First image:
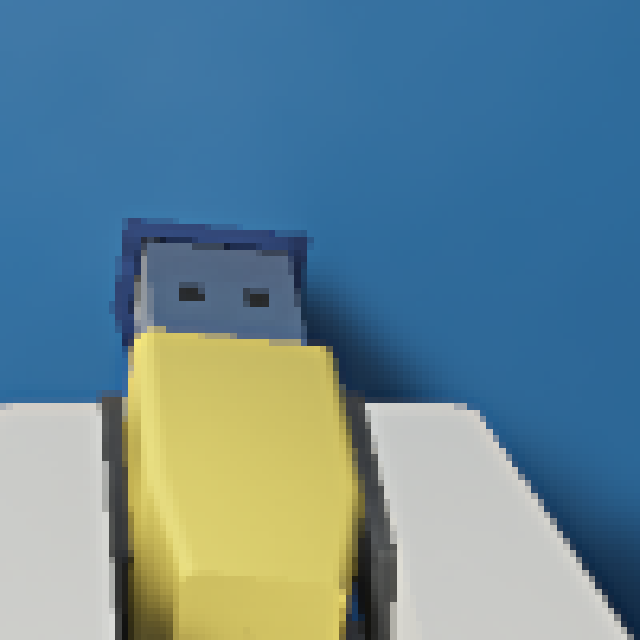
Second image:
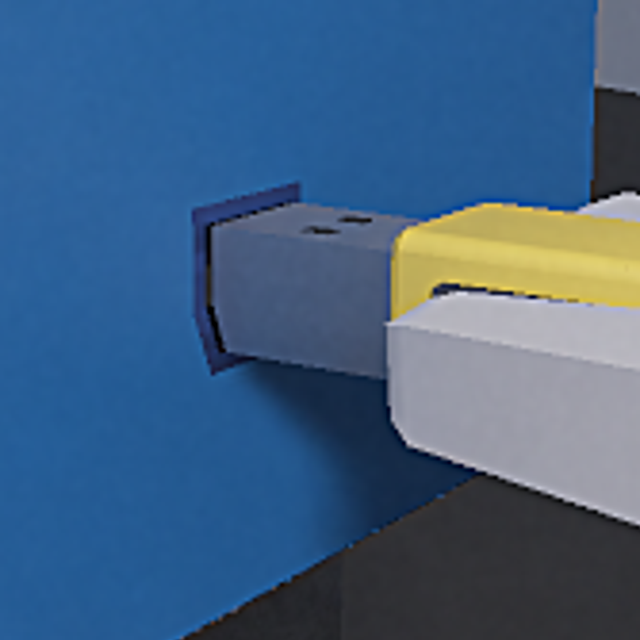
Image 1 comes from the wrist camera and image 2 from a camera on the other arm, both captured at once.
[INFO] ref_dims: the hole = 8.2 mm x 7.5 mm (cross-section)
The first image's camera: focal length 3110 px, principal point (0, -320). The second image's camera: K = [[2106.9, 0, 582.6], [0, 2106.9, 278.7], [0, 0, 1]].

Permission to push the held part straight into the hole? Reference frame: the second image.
Yes. It's lined up and straight, so push it straight in.
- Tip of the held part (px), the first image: (207, 303)
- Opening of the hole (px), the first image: (206, 303)
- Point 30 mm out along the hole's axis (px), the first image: (247, 623)
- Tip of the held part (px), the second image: (251, 277)
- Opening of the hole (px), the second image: (248, 278)
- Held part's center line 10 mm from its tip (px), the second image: (405, 301)
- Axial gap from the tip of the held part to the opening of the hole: 0 mm
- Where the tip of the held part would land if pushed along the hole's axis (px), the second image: (249, 276)
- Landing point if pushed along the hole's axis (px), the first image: (207, 302)
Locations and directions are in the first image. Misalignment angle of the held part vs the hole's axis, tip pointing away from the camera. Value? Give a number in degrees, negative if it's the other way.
0
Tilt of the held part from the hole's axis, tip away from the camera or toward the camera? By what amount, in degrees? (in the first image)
0°
